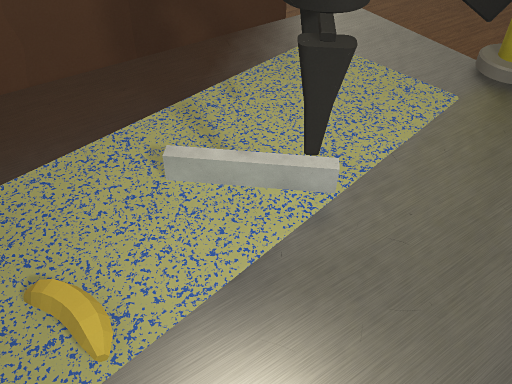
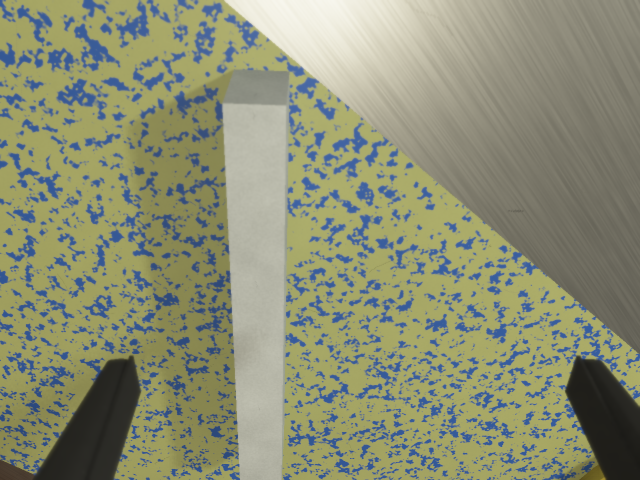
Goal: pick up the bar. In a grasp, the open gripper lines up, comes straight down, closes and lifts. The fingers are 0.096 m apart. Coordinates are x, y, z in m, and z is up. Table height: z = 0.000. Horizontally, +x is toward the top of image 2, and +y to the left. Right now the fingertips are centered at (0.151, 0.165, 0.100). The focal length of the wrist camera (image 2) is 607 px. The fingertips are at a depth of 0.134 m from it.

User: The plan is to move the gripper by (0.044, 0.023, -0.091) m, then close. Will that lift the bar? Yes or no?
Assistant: No

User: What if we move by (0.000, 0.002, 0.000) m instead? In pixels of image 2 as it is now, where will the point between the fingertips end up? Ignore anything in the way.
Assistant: (345, 373)

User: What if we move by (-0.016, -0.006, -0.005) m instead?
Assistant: (377, 404)
